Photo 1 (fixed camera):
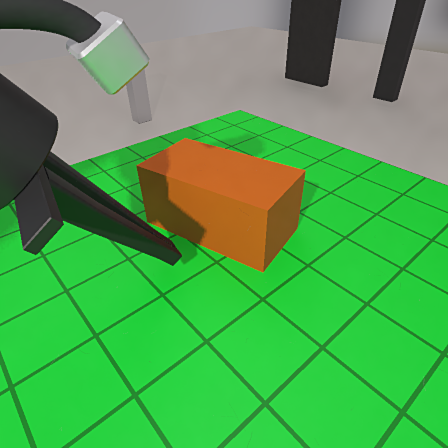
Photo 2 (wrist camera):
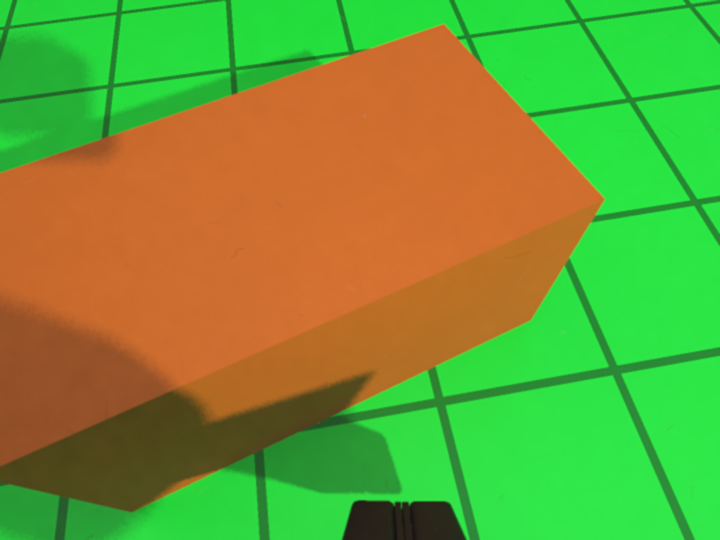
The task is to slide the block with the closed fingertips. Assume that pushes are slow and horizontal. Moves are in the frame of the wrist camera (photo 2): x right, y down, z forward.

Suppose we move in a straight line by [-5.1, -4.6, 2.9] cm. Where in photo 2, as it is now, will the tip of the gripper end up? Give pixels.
[208, 303]

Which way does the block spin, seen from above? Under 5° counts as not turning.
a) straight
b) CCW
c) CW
c

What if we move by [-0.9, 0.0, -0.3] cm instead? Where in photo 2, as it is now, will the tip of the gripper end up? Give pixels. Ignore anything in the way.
[359, 530]
